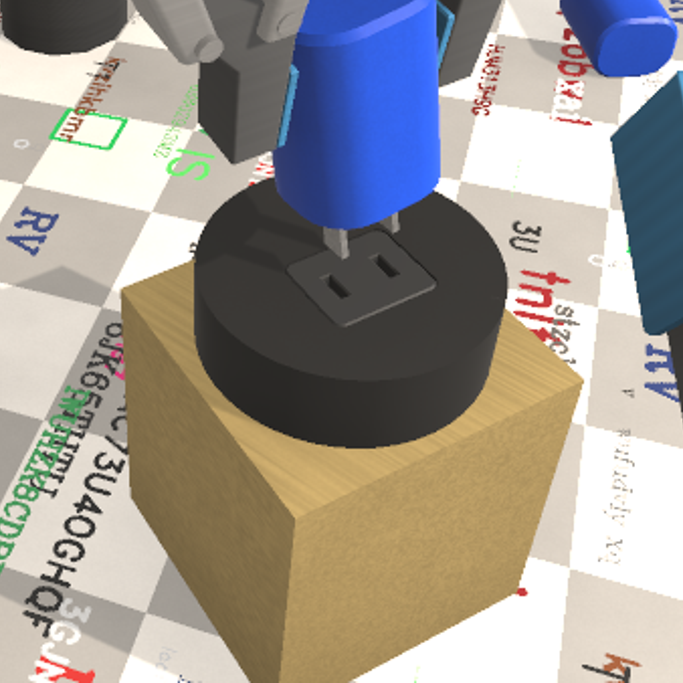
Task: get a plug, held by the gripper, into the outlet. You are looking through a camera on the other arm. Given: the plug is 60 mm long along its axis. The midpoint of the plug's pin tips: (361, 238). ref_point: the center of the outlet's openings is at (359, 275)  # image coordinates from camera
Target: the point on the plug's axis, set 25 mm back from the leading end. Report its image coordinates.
(354, 144)
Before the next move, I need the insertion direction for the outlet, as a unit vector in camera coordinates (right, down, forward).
[0.07, 0.76, 0.65]
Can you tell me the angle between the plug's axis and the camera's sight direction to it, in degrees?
48.3
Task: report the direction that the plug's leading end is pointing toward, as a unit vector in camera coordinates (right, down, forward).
[0.21, 0.76, 0.61]
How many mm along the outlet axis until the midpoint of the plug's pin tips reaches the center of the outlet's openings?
10 mm
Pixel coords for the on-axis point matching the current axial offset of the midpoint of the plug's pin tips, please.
(364, 241)
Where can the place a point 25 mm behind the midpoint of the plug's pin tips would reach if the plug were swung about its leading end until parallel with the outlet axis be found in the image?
(373, 145)
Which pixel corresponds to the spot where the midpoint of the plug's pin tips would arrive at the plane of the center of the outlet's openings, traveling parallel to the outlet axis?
(357, 272)
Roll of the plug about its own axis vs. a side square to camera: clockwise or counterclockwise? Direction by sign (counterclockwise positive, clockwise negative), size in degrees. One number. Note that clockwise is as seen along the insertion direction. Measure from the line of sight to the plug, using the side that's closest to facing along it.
33.2
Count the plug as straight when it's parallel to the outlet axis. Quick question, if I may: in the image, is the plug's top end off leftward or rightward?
It is off 8.7° leftward.
